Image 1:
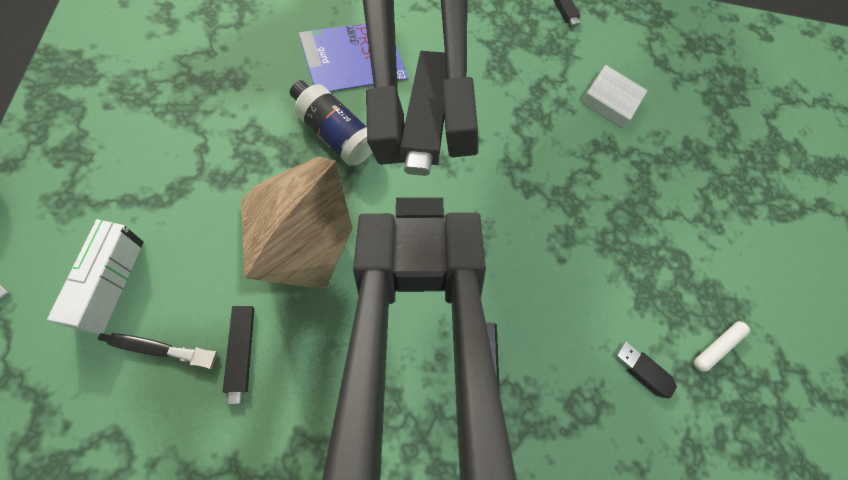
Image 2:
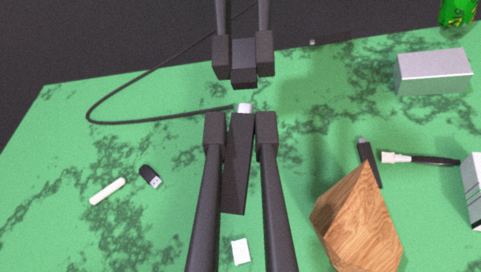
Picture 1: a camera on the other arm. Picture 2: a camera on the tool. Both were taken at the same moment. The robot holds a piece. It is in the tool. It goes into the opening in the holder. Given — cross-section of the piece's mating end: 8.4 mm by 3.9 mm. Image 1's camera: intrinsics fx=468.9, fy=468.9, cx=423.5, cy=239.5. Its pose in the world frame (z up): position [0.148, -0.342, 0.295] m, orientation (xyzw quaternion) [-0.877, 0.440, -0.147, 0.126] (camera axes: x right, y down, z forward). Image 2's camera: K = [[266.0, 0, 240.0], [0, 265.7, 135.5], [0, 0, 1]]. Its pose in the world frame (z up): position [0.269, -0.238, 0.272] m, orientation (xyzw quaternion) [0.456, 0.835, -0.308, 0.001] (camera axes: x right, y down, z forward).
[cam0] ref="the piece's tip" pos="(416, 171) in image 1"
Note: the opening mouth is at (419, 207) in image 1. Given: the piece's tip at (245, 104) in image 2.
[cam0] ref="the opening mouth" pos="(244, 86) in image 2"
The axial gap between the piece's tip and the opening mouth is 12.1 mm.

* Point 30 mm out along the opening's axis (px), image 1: (419, 142)
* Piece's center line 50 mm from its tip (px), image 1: (434, 68)
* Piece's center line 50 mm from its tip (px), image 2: (232, 202)
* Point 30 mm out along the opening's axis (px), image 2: (245, 139)
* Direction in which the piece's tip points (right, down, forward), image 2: [0.13, -0.94, 0.32]
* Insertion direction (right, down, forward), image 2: [-0.01, -0.97, 0.24]
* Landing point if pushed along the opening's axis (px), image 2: (245, 83)
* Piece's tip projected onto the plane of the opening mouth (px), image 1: (416, 199)
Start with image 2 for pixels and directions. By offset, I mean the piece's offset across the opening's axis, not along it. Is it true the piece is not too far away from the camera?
Yes
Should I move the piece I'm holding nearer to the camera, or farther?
I should move it farther.
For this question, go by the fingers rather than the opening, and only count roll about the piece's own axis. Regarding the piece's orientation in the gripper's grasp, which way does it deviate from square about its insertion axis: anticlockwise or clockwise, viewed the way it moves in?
Anticlockwise
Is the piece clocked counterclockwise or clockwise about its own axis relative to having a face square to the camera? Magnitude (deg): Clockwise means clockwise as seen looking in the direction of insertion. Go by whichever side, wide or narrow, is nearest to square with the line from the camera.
Can't tell exactly from this view: probably between 1 deg clockwise and 28 deg counterclockwise. I'd look again from closer, or from another side.
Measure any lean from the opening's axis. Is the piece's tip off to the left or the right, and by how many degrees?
The right, 8°
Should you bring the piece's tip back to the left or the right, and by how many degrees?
The left, 8°
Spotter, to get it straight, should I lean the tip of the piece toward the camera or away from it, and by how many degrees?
Toward the camera, 5°
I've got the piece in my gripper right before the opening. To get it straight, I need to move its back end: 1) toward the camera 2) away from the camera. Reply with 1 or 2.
2
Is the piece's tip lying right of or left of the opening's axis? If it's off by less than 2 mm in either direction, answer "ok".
ok
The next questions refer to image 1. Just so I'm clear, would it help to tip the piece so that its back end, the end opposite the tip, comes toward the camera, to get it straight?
No
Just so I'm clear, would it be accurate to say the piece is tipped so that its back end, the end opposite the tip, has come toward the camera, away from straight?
Yes
